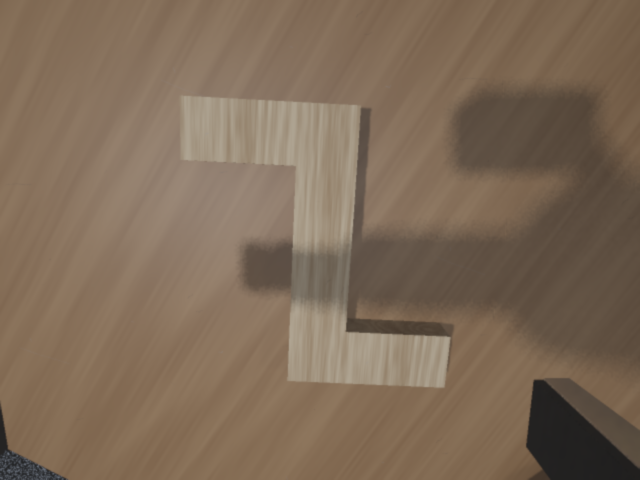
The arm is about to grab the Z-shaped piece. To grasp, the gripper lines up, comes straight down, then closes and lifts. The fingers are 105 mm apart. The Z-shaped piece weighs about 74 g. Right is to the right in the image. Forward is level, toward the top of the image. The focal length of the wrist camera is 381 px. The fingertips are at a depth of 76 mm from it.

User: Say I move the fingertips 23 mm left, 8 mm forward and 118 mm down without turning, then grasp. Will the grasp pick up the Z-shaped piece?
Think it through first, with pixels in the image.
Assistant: Open fingertips: (146, 250) and (356, 250)
Their height above the table: 10 mm
Way in: clear.
The fingers overlap it by 8 mm from their tips.
Width at the pads: 27 mm
Once gripped, the pads press on it head-on.
Weight: about 74 g
Center of mass: (321, 248), 0 mm horizontally from the middle of where it's gripped
The pads can hold that.
Answer: Yes.
